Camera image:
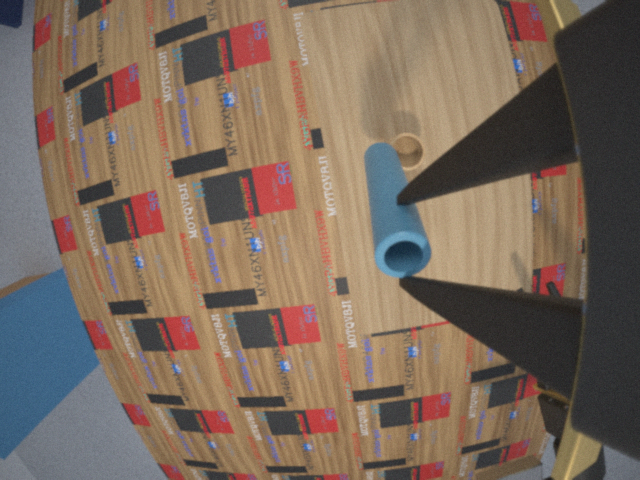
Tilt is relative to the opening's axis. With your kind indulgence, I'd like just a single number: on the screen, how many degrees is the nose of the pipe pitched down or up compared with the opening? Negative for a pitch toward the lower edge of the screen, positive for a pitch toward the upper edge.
+21°
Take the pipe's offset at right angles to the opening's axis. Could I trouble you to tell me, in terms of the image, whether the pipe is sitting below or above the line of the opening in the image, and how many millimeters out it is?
Below, 7.4 mm
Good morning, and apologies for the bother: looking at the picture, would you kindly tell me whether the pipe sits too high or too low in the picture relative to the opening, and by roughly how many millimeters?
Too low, by 7.4 mm
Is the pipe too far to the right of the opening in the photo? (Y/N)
N
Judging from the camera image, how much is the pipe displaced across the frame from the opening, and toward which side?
27.3 mm toward the left
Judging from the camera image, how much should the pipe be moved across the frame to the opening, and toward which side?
27.3 mm toward the right
